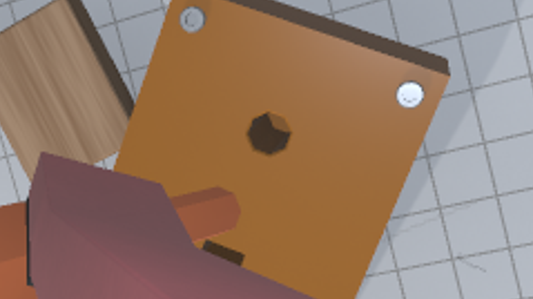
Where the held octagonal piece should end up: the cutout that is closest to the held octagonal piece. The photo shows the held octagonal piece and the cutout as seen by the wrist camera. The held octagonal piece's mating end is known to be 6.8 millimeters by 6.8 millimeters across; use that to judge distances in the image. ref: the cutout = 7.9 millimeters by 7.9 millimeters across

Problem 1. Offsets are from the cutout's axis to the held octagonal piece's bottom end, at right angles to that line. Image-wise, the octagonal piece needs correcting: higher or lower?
Higher

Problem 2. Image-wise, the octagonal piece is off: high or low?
Low

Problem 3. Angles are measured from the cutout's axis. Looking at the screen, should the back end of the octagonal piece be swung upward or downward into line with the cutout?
downward

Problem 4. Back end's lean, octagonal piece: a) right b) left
b

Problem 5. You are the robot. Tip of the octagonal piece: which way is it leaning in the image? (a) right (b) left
a
